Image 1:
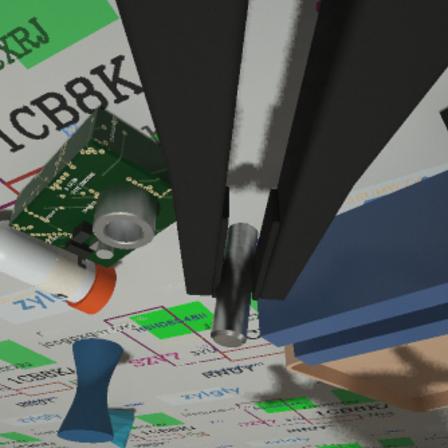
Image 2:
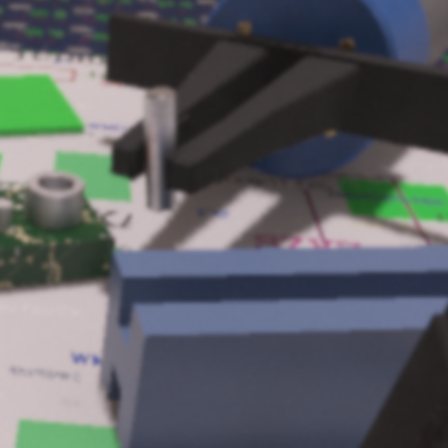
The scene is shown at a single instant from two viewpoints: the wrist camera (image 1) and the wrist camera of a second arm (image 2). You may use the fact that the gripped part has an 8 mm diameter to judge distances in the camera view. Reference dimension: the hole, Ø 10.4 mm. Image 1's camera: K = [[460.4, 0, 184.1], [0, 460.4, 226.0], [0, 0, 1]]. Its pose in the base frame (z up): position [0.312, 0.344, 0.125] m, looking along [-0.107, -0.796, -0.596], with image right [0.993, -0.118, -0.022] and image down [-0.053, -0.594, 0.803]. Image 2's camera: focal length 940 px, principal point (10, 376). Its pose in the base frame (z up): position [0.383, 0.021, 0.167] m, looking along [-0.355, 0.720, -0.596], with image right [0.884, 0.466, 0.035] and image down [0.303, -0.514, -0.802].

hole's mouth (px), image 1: (123, 232)
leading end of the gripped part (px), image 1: (243, 230)
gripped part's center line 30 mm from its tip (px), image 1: (228, 336)
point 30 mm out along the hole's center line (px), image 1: (110, 338)
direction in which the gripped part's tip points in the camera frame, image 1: [0.18, -0.78, 0.60]
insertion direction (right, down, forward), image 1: [0.02, -0.80, 0.60]
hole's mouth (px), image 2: (56, 182)
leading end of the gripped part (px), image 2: (160, 208)
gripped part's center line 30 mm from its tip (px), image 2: (159, 96)
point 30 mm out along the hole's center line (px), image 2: (63, 77)
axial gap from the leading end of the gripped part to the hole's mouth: 0.7 mm
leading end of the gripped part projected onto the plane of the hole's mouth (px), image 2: (160, 210)
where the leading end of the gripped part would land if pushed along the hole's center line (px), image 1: (242, 228)
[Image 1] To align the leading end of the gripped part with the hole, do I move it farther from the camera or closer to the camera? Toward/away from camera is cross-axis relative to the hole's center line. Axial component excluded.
farther
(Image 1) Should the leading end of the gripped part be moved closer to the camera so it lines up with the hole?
no
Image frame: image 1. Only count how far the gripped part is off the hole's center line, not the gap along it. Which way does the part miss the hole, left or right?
right
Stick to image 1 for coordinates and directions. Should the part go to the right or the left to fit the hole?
It should go to the left.
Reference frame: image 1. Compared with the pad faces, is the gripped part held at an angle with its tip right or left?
right
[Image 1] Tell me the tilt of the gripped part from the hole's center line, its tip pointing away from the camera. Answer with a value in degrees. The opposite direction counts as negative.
1
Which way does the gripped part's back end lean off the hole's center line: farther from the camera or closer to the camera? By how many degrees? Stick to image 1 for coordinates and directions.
closer, 1 degree
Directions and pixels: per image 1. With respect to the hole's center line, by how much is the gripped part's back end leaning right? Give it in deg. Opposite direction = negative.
-9
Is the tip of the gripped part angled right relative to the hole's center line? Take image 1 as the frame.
yes
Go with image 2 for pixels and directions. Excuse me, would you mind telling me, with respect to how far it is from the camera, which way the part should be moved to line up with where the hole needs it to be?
Farther from the camera
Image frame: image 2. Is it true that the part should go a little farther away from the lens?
Yes
